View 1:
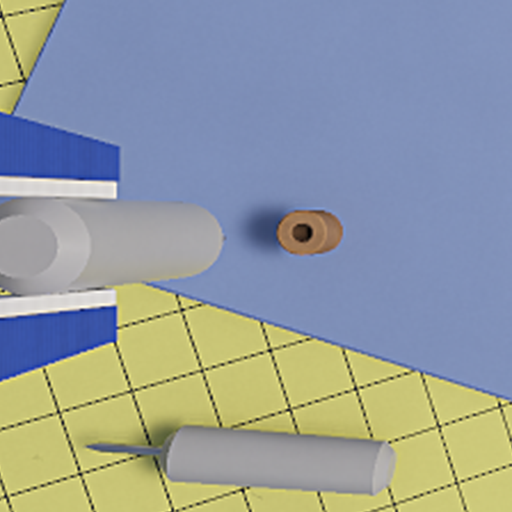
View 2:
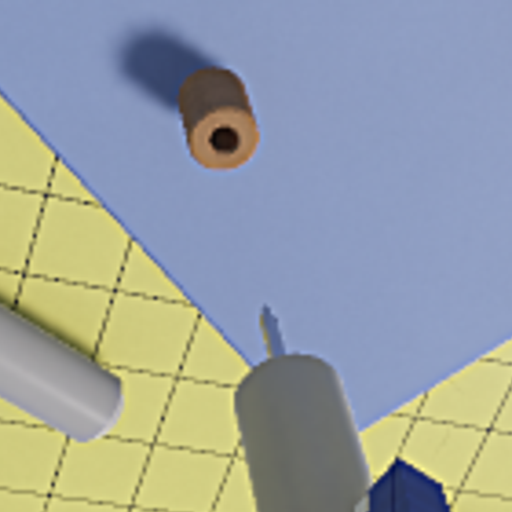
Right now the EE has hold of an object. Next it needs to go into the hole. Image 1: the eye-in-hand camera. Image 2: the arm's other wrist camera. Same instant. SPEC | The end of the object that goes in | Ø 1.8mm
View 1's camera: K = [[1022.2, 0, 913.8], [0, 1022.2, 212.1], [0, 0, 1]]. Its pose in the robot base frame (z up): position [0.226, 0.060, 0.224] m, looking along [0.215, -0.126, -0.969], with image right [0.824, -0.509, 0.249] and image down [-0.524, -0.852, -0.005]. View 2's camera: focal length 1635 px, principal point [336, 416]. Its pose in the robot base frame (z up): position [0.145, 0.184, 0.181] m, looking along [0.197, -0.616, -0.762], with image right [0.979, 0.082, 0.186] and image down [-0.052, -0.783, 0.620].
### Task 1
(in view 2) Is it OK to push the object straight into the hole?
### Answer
Yes. It's lined up and straight, so slide it straight in.
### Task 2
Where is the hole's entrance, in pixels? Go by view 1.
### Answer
[301, 232]
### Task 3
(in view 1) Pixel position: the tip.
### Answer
[225, 237]
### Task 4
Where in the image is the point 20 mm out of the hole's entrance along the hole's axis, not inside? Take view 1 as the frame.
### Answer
[261, 234]
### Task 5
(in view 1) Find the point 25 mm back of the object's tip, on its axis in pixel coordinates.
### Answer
[146, 241]
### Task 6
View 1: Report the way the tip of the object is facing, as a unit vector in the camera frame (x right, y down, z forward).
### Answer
[-0.25, 0.01, 0.97]
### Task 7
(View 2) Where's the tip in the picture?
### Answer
[264, 305]
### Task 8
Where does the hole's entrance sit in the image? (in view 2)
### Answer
[223, 140]
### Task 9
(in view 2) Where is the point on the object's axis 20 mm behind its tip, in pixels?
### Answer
[297, 429]
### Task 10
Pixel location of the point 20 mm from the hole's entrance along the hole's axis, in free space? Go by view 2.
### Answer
[248, 232]
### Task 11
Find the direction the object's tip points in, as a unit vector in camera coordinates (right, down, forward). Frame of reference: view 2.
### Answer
[-0.18, -0.62, 0.76]
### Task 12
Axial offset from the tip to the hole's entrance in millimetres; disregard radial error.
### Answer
33.7 mm
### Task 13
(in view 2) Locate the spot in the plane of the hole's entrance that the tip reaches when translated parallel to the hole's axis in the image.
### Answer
[219, 141]
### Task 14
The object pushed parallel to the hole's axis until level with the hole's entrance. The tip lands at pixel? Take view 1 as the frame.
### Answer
[298, 234]
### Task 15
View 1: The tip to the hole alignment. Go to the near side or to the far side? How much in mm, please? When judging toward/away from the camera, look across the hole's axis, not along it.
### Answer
Near side, 0.4 mm
